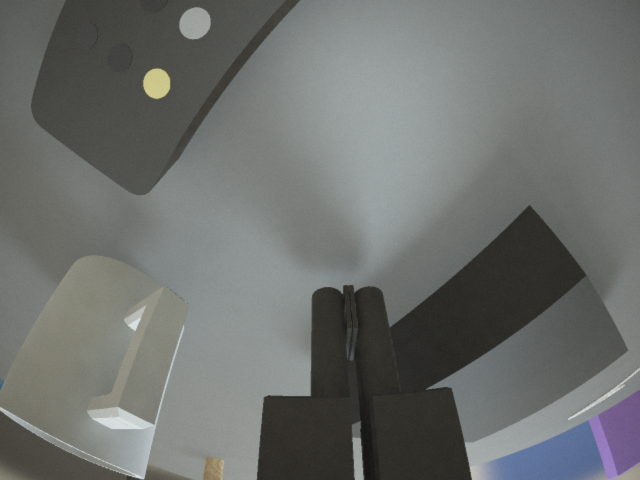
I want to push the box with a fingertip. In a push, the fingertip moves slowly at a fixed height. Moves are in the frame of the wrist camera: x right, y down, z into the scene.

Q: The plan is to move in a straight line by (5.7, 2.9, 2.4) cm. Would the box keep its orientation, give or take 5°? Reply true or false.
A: true

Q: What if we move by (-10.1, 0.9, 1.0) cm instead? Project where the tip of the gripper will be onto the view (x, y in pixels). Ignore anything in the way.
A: (122, 308)

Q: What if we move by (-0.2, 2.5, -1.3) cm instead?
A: (343, 381)

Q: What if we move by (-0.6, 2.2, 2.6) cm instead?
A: (328, 338)

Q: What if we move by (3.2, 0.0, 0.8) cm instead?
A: (423, 296)

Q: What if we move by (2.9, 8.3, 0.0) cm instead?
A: (404, 470)
